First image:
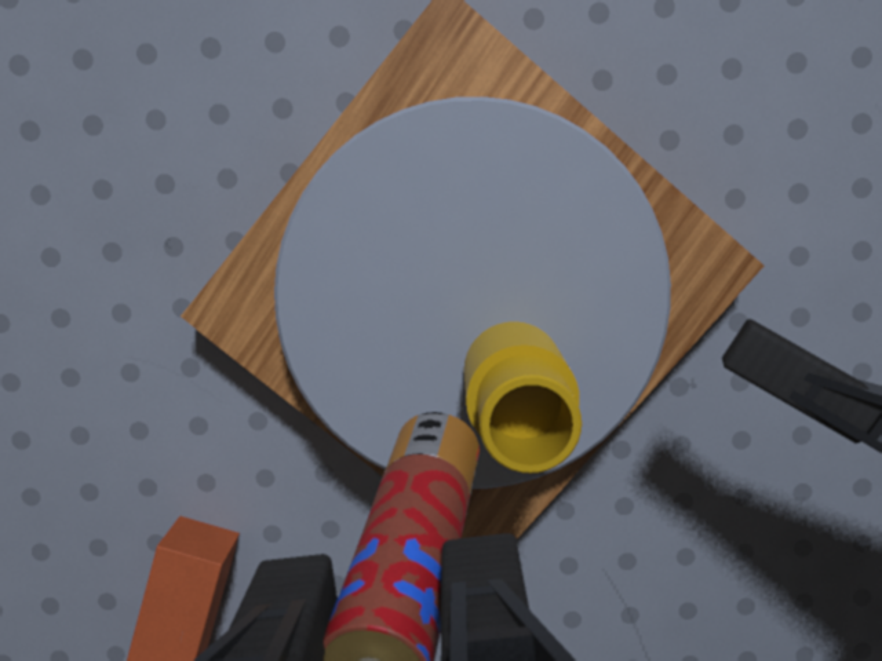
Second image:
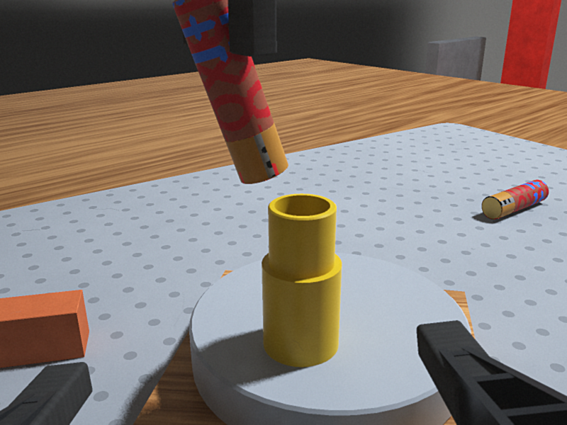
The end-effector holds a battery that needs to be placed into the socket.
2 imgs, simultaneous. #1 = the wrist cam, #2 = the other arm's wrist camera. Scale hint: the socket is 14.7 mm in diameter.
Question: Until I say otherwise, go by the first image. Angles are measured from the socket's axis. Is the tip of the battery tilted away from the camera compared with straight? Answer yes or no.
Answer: no
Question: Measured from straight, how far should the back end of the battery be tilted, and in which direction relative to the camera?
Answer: 15°, toward the camera
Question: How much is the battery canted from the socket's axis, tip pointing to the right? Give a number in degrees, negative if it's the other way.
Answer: 11
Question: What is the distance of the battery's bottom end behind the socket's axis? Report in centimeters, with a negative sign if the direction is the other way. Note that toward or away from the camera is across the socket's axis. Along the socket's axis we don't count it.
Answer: 0.01
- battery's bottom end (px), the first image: [438, 446]
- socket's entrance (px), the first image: [531, 425]
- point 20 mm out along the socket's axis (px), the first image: [543, 462]
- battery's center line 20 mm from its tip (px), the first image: [417, 518]
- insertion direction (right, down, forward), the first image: [0.01, -0.18, 0.98]
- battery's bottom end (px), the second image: [264, 173]
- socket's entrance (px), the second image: [302, 205]
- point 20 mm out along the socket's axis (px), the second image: [303, 130]
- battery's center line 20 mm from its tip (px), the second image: [240, 106]
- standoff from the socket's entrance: 0.43 cm
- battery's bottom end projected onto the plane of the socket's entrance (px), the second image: [265, 188]
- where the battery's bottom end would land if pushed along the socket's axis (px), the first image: [438, 438]
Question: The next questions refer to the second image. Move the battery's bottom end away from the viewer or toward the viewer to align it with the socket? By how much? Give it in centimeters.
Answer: 1.31 cm toward
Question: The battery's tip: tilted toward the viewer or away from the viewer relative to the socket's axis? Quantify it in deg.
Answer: 0 degrees
